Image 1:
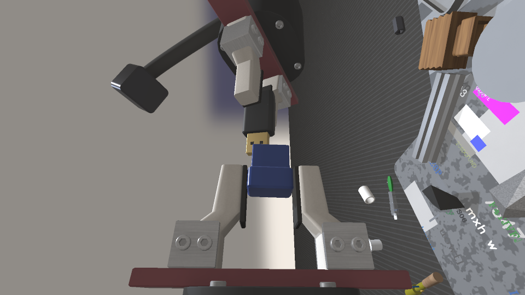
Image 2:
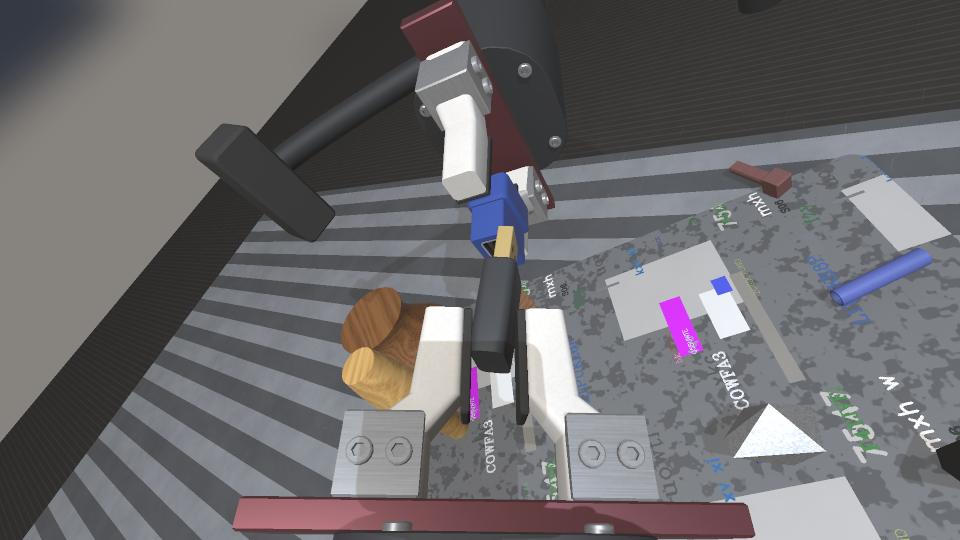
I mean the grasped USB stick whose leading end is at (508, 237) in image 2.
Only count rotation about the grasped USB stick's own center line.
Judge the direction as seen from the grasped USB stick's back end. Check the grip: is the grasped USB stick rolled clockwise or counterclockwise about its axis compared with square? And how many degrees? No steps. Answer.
11 degrees counterclockwise

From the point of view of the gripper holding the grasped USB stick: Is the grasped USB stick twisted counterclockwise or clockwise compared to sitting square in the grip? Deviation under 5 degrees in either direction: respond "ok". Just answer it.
Counterclockwise
